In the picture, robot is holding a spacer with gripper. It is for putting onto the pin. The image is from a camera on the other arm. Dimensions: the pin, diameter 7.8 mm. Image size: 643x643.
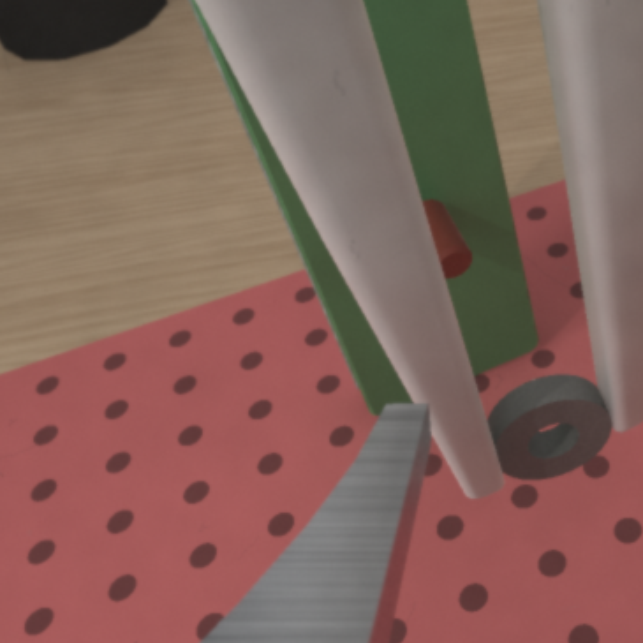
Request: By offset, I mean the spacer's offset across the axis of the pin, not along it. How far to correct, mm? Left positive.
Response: 1 mm

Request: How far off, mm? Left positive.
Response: -1 mm

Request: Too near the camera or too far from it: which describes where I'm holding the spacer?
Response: Too far from it.

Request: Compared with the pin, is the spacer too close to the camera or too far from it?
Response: Too far

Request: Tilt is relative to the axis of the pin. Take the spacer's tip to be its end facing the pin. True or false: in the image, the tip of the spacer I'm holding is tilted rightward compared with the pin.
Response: True
